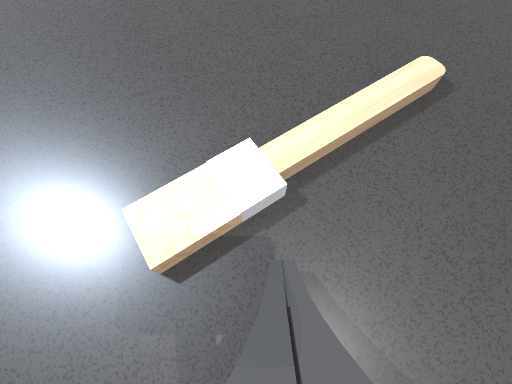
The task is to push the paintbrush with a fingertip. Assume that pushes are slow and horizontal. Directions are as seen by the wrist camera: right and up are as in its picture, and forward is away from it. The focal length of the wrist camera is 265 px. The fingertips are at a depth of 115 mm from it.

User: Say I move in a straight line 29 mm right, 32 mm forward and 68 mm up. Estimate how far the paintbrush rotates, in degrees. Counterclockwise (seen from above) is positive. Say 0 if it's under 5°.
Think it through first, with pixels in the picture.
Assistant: The push goes from (281, 265) to (329, 126).
In the picture, it goes mostly up.
The center of mass is at (288, 154).
The push's line passes right of the center of mass.
Pushing up, right of the center of mass, turns it counterclockwise.
Answer: 8
